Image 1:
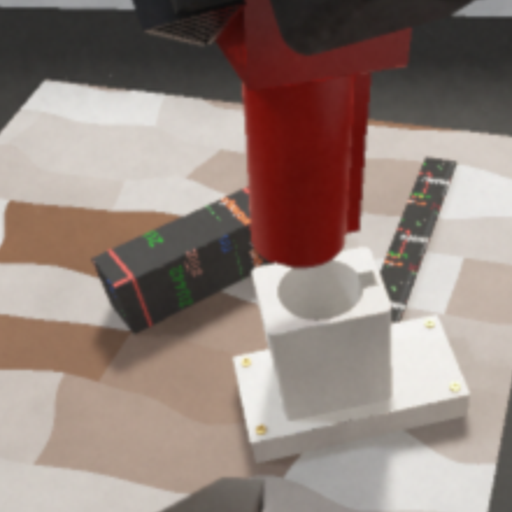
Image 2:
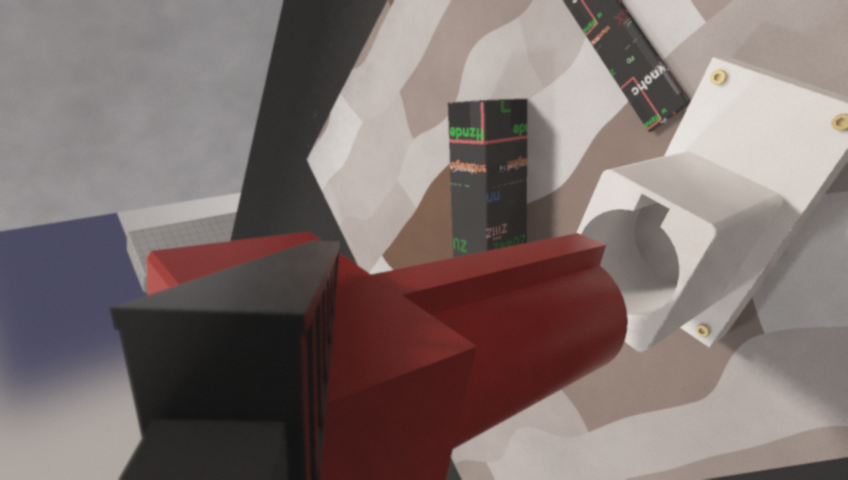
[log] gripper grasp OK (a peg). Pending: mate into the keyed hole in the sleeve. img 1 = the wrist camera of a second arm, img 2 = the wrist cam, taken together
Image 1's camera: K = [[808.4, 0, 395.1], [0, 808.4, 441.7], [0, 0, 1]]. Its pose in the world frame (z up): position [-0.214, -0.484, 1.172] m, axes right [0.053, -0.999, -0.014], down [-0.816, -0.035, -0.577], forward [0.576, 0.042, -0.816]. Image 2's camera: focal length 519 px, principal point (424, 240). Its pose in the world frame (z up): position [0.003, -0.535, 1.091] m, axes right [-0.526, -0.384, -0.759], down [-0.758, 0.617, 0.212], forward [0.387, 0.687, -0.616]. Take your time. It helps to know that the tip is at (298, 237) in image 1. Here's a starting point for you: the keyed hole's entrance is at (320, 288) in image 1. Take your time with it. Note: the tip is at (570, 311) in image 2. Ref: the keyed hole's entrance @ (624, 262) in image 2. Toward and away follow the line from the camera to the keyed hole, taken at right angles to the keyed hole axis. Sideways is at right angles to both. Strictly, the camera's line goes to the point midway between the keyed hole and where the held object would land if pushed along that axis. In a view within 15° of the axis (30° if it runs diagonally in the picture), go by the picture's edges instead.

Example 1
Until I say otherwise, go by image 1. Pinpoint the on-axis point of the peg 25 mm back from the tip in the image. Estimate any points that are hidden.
(298, 180)
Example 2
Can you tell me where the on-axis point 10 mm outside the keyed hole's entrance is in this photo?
(318, 270)
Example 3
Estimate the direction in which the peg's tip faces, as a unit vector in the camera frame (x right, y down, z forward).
[-0.09, 0.60, 0.79]
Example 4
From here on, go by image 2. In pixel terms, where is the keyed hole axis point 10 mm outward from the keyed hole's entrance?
(607, 270)
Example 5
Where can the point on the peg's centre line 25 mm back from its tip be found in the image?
(518, 331)
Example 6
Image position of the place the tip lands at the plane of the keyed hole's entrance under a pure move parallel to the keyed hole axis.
(625, 283)
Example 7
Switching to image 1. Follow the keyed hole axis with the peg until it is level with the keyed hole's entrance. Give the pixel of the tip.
(307, 297)
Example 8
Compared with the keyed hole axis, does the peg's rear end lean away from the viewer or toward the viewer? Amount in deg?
away, 1.0 degrees
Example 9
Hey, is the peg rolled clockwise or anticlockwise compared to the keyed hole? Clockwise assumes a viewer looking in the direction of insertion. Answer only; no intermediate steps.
anticlockwise
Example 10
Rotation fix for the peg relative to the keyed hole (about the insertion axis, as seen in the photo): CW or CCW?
CW
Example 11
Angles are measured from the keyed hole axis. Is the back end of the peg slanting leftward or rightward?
It slants rightward.
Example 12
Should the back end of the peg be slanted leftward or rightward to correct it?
It should be slanted leftward.
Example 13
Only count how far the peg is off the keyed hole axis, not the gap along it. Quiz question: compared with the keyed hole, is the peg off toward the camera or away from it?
Toward it
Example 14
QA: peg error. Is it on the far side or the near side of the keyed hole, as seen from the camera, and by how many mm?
Near side, 4.3 mm
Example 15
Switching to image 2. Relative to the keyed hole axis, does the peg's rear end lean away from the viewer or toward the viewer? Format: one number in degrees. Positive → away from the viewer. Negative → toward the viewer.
-5.3
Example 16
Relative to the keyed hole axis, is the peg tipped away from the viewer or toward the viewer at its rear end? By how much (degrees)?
toward, 5.3 degrees
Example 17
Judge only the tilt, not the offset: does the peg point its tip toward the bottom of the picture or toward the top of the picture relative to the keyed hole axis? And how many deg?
down, 3.6 degrees
